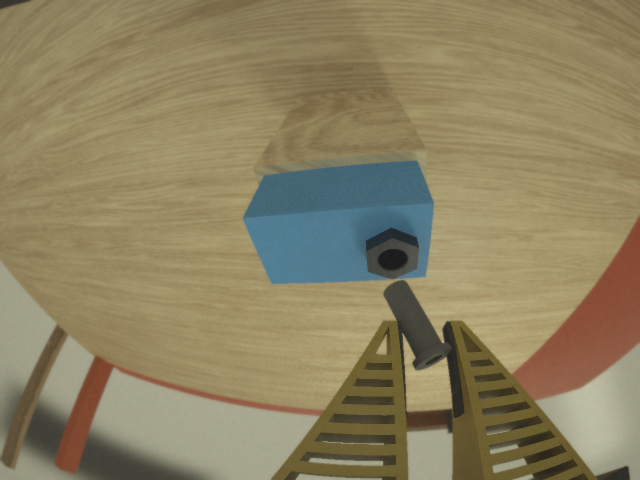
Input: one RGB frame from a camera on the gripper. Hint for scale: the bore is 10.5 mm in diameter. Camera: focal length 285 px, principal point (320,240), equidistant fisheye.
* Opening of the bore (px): (392,260)
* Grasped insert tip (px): (395,289)
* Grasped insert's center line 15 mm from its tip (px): (416,327)
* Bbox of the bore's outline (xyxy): [378, 249, 407, 270]
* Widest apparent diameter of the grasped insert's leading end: 27 px
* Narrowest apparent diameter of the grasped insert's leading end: 13 px
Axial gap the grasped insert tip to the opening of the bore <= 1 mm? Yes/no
No
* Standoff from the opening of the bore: 12.6 mm
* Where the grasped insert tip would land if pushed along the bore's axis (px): (392,260)
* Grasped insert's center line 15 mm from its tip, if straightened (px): (398,329)
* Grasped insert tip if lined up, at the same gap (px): (395,288)
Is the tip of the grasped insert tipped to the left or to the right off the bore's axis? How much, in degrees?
Left, 21 deg
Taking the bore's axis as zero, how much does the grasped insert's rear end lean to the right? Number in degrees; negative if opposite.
21
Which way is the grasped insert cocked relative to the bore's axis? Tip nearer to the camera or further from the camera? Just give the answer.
Nearer
